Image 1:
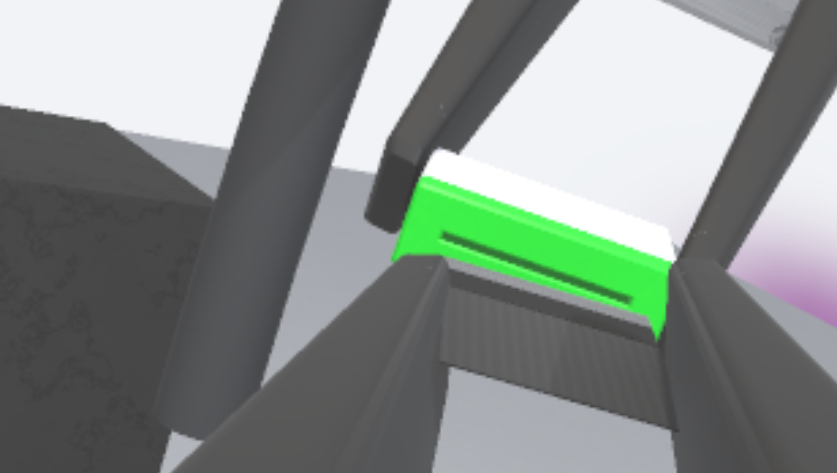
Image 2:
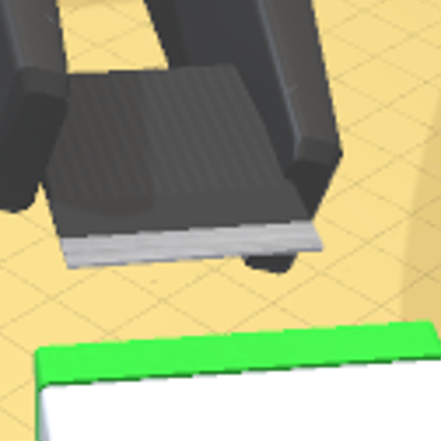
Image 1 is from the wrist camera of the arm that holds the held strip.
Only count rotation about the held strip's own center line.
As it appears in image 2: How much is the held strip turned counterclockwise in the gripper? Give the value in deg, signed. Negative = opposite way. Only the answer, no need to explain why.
+17
